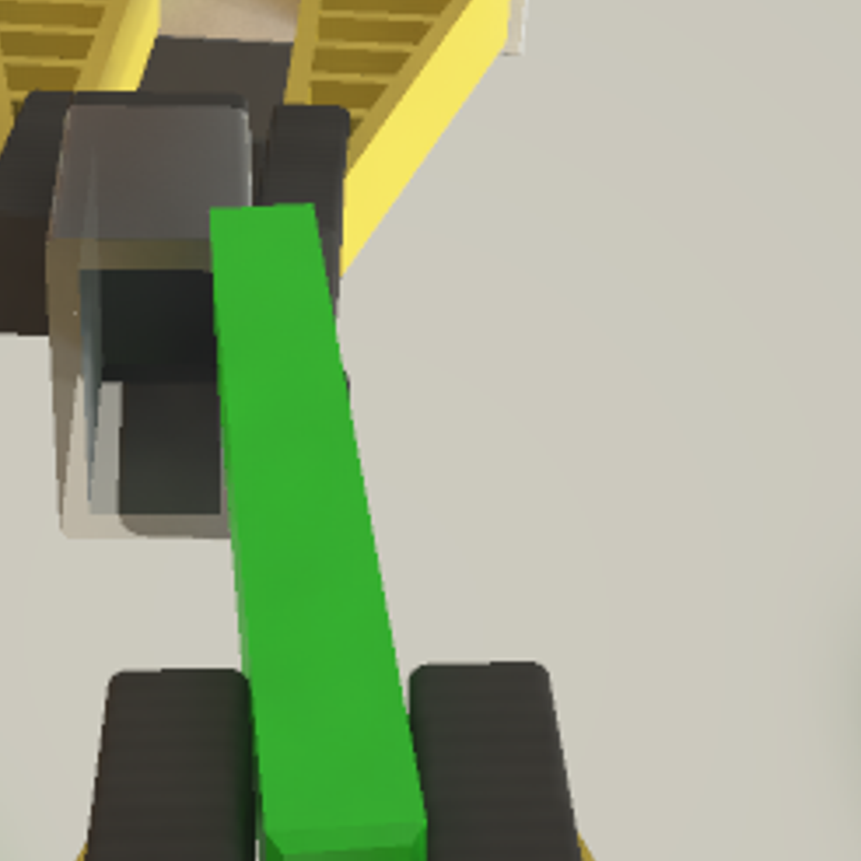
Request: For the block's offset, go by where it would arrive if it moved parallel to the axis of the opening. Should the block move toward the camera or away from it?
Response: away

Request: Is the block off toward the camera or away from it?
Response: toward

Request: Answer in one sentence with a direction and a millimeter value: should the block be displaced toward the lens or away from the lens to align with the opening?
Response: It should be displaced 9.7 mm away from the lens.

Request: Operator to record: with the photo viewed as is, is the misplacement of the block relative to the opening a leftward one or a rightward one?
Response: Rightward

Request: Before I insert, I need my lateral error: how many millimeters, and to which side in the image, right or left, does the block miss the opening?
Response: 11.1 mm, right

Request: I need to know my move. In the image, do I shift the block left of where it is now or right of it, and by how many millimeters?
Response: Left of it, 11.1 mm

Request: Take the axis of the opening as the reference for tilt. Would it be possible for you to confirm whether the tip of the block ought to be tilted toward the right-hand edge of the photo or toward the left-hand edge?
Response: It ought to be tilted toward the right-hand edge.

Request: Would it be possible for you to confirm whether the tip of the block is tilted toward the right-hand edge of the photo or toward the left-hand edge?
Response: It is tilted toward the left-hand edge.

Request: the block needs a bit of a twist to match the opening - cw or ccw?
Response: cw

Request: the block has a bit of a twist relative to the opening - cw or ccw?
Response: ccw

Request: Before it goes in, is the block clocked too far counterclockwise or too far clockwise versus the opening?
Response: counterclockwise

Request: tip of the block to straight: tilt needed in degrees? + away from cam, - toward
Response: +2°
